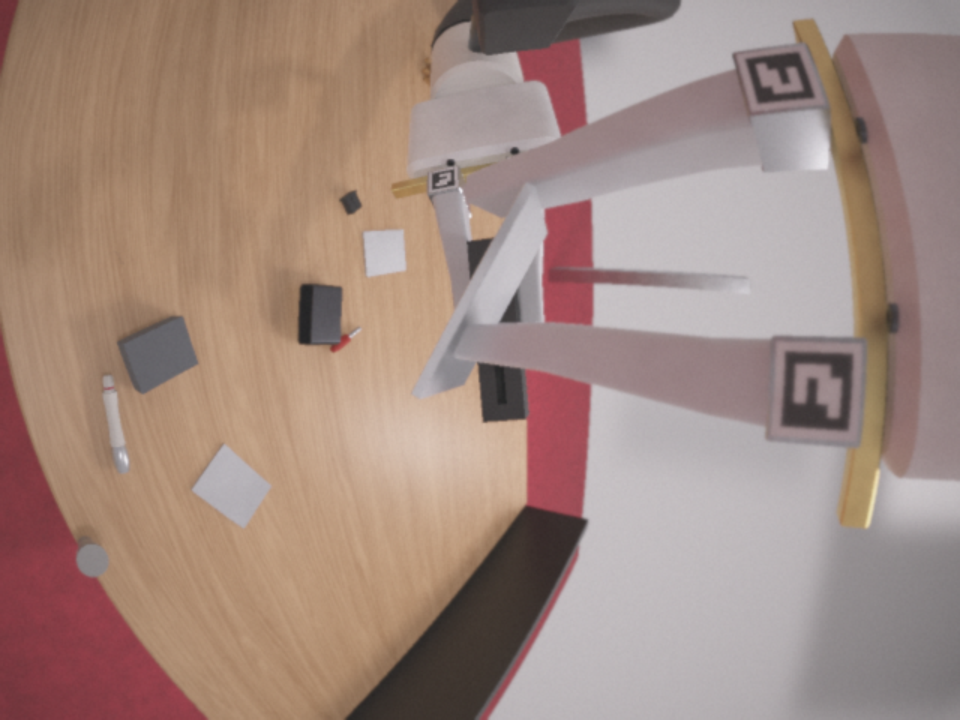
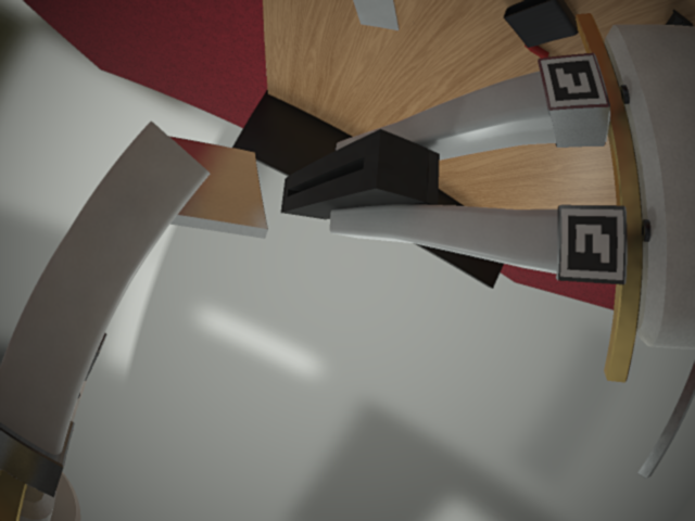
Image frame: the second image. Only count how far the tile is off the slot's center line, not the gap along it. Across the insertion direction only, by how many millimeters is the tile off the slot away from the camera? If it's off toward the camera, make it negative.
-5 mm
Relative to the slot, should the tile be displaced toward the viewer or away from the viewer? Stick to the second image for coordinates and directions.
Away from the viewer
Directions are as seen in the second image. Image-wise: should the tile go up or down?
Up
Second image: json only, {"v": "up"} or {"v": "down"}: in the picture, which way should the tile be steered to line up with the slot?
{"v": "up"}
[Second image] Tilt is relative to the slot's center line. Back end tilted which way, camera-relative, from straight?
Away from the camera.
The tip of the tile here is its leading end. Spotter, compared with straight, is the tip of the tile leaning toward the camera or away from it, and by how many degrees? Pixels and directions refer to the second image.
Toward the camera, 4°
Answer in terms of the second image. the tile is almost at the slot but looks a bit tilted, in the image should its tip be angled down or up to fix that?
its tip should be angled up.
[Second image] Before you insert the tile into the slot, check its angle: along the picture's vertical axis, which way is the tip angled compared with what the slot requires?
Down
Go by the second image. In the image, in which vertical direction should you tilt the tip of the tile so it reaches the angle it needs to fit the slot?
Up
